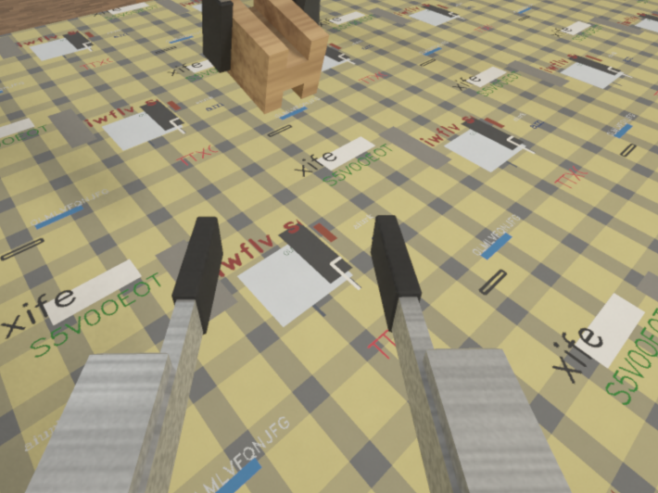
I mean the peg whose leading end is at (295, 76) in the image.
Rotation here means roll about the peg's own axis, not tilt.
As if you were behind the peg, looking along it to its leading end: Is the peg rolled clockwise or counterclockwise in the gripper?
clockwise
